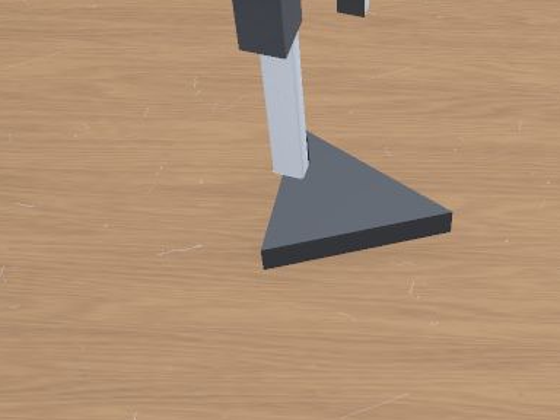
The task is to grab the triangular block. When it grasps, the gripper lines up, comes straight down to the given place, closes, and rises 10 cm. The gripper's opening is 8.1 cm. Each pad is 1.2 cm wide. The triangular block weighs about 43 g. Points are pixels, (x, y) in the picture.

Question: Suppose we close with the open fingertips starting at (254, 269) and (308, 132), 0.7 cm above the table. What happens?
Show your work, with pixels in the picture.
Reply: Way in: clear.
The fingers overlap it by 1.0 cm from their tips.
Width at the pads: 7.1 cm
Once gripped, the pads press on it head-on.
Weight: about 43 g
Center of mass: (337, 204), 2.5 cm horizontally from the middle of where it's gripped
The pads can hold that.
Answer: It's held firmly, and lifts cleanly.
